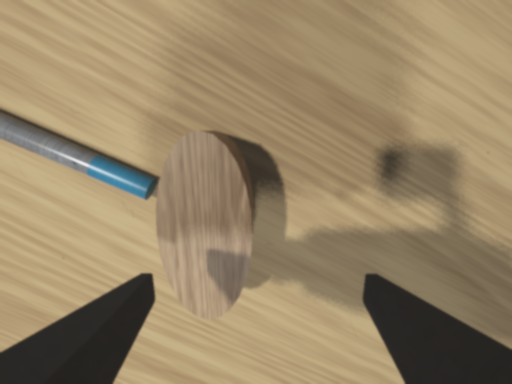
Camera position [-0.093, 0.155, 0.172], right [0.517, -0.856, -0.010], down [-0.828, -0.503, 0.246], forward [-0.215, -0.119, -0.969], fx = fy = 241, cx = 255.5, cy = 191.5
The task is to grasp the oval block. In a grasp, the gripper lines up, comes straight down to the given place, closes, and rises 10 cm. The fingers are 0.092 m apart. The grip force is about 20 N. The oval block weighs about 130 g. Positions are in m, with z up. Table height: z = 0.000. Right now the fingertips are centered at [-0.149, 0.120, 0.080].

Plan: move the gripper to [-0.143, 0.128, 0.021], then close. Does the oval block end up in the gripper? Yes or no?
No

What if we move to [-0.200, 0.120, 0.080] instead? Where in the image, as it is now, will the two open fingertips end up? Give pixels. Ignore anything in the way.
[109, 364] and [299, 365]

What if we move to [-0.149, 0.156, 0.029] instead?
[135, 209] and [282, 209]
